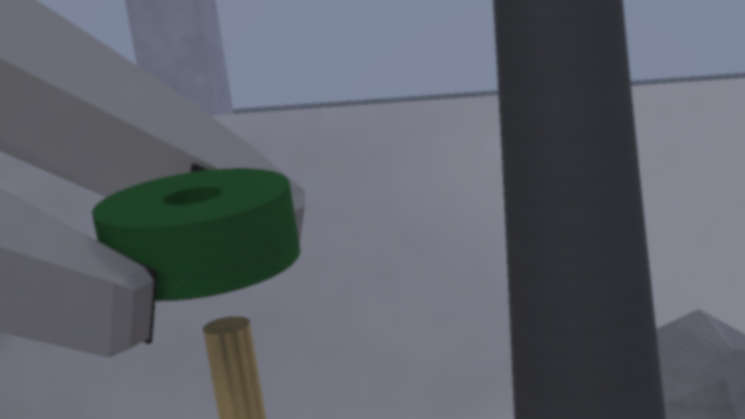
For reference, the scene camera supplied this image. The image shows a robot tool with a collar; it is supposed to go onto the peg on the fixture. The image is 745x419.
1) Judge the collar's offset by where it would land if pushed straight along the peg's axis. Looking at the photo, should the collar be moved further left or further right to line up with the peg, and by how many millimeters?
Further right, 2 mm
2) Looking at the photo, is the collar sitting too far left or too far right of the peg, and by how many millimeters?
Too far left, 2 mm
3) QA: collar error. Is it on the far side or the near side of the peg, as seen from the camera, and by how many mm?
Near side, 2 mm
